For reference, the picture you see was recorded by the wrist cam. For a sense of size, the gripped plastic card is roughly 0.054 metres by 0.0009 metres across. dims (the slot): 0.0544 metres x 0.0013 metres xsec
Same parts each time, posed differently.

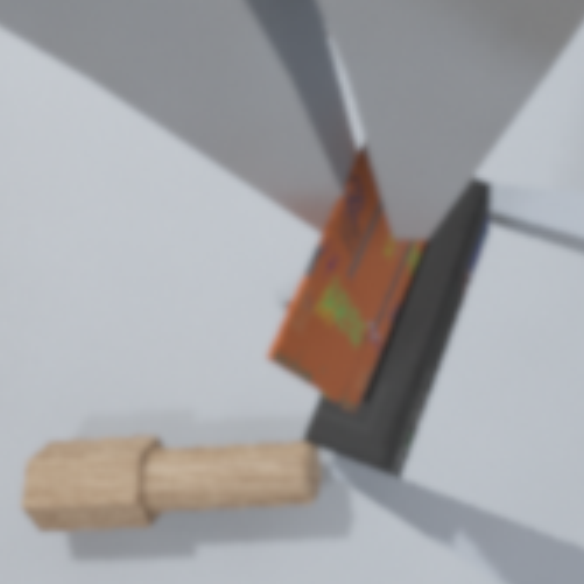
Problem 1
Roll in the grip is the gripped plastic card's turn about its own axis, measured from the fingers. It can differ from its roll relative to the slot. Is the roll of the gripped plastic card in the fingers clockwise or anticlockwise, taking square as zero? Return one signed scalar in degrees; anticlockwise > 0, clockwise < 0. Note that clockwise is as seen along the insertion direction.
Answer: -22
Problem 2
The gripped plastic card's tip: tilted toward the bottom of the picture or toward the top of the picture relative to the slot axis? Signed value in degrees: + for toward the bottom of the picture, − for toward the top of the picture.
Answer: -2
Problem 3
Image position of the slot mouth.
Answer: (408, 290)
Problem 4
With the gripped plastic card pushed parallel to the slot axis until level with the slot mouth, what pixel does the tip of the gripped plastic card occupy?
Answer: (403, 304)
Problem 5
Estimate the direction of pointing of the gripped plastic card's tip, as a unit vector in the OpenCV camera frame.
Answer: [0.02, 0.28, 0.96]

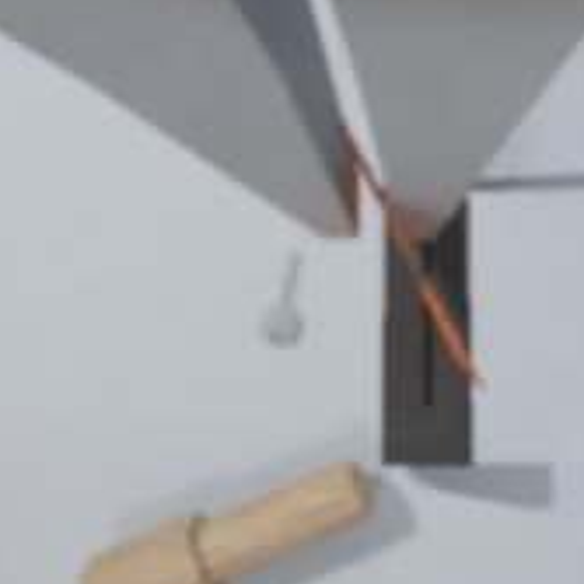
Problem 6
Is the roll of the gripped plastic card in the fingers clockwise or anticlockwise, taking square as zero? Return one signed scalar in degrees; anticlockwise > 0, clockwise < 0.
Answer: +27
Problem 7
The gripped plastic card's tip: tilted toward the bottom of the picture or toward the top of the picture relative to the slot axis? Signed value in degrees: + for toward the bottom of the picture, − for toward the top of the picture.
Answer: -2
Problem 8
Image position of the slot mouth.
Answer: (427, 284)
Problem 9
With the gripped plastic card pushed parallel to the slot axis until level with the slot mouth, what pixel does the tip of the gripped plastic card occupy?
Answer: (428, 285)
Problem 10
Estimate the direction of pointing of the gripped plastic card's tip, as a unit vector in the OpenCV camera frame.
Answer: [0.08, 0.23, 0.97]

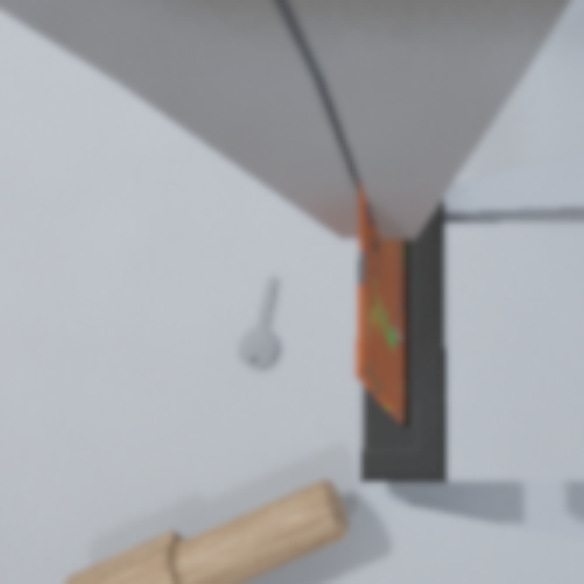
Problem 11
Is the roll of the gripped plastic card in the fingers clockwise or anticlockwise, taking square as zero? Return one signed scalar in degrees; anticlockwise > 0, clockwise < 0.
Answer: 0
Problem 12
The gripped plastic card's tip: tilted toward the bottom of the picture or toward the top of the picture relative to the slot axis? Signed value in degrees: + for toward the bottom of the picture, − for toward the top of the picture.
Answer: 0
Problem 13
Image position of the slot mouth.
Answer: (406, 311)
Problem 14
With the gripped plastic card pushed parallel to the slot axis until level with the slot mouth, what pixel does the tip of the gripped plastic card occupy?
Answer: (406, 311)
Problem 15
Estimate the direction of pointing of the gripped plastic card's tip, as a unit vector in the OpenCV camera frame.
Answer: [0.02, 0.28, 0.96]

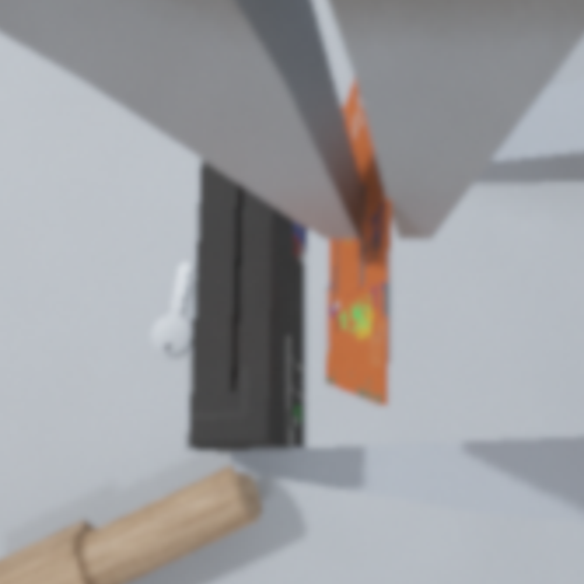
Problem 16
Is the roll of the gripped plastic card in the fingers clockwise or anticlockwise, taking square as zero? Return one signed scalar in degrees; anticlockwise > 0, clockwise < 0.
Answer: -1
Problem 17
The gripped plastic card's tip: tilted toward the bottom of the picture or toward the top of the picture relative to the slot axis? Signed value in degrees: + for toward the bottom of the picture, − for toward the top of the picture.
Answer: -7
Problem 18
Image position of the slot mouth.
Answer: (237, 275)
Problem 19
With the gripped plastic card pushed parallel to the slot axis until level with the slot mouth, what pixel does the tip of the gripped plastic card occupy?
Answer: (338, 274)
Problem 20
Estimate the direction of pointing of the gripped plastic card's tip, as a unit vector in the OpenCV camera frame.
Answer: [-0.21, 0.15, 0.97]

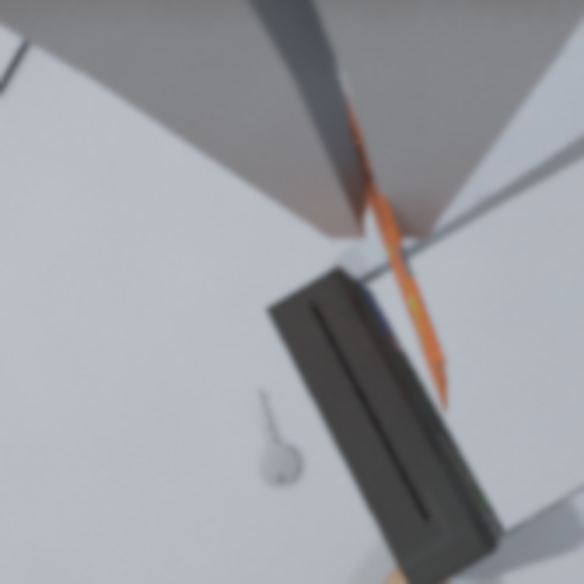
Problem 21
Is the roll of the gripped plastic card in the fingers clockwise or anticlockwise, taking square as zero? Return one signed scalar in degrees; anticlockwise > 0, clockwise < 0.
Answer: +20
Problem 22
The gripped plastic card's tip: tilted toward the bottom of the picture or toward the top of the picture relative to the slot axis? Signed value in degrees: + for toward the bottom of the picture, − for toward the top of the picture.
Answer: +3
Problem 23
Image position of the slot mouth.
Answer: (367, 407)
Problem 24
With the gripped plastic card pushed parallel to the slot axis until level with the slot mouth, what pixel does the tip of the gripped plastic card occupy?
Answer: (406, 298)
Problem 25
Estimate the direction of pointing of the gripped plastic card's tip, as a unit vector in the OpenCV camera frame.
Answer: [0.02, 0.28, 0.96]

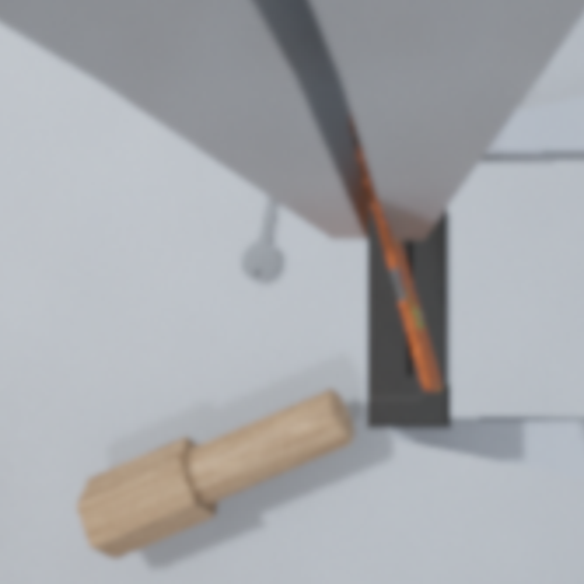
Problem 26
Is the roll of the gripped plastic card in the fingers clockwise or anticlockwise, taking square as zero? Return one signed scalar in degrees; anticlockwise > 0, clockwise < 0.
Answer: +16
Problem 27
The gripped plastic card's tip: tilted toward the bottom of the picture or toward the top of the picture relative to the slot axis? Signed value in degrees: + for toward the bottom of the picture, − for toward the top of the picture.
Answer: +3
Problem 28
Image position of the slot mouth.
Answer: (410, 263)
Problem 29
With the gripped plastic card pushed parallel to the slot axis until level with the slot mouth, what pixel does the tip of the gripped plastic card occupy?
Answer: (410, 278)
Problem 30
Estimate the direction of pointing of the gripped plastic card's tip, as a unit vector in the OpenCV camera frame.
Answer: [0.02, 0.20, 0.98]

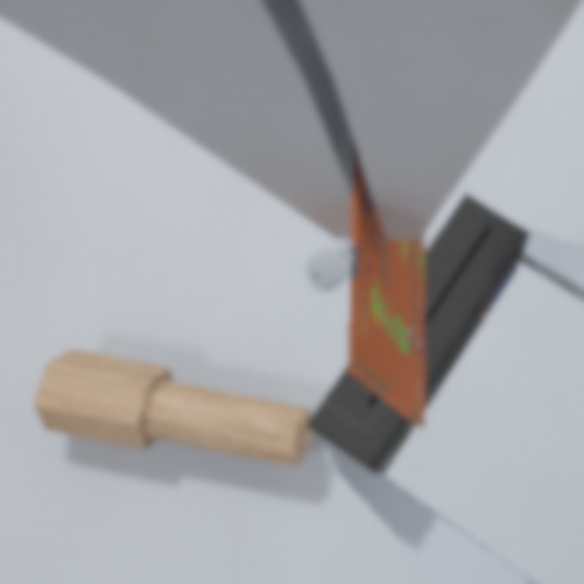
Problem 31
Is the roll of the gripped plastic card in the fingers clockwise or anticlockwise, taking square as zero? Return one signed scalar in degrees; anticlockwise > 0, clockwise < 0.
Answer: 0
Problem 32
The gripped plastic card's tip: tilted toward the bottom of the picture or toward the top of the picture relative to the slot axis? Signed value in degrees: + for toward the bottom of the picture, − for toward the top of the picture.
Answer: +1
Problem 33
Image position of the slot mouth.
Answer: (431, 313)
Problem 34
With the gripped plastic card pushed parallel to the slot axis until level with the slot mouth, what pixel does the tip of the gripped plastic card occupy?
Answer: (425, 323)
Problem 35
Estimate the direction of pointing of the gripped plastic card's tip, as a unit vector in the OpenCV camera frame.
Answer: [0.08, 0.31, 0.95]

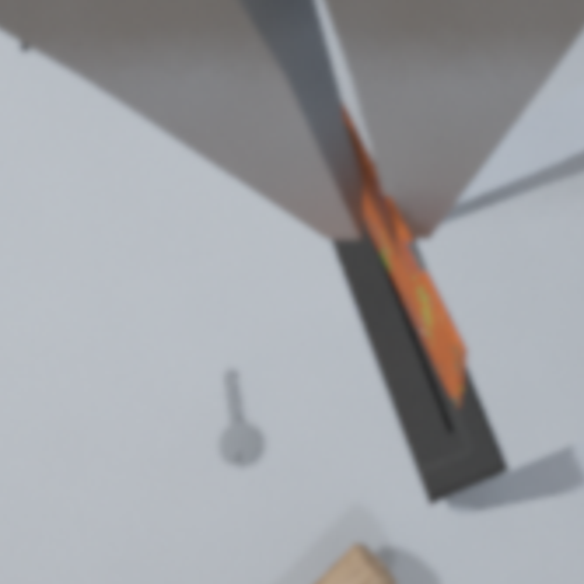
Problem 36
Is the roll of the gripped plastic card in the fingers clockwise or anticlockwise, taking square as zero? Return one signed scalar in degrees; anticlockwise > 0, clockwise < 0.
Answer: +26
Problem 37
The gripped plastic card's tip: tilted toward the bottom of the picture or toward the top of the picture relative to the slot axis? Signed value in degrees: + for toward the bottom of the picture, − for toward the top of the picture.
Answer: -3
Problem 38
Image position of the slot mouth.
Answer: (409, 326)
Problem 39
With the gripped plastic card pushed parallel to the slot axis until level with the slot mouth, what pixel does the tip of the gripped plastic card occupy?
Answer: (406, 317)
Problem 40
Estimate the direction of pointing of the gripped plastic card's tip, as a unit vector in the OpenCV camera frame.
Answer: [0.02, 0.28, 0.96]
